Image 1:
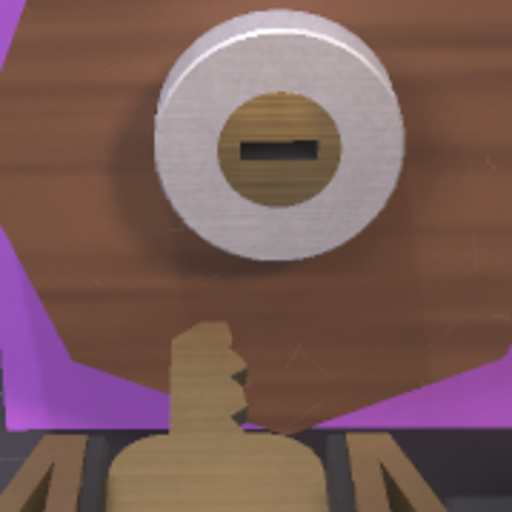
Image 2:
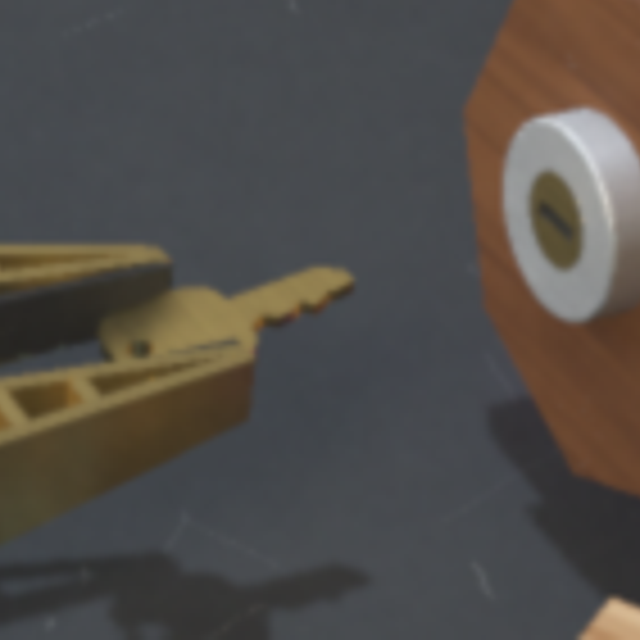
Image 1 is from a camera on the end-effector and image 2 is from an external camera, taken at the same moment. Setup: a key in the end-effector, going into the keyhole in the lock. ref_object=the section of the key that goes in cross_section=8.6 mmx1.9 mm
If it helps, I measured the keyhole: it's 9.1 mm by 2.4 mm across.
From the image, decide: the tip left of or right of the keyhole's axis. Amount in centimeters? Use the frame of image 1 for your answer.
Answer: Left, 0.83 cm
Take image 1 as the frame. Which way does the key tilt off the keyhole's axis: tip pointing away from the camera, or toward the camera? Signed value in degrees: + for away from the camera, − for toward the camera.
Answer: -8.4
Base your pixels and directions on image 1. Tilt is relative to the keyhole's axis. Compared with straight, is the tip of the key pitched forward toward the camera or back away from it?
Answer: The tip is pitched forward toward the camera.
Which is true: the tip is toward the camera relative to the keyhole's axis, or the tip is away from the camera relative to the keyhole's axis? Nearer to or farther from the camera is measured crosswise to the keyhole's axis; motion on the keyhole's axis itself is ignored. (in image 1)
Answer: Away
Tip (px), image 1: (213, 329)
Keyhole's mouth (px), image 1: (279, 150)
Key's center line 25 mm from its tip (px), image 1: (216, 496)
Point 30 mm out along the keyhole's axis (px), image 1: (291, 260)
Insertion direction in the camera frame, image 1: [0.02, -0.42, 0.91]
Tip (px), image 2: (350, 281)
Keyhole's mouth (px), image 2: (556, 220)
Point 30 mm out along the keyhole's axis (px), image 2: (375, 260)
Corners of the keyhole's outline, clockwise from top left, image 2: (540, 197), (573, 229), (572, 243), (538, 212)
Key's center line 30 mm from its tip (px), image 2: (163, 349)
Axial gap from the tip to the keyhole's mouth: 2.89 cm
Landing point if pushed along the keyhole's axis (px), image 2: (521, 242)
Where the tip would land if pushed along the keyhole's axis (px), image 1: (213, 215)
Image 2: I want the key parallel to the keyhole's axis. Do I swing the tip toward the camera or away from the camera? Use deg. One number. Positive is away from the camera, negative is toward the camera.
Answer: 4.7
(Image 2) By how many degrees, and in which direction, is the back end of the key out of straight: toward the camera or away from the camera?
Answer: 4.7°, away from the camera
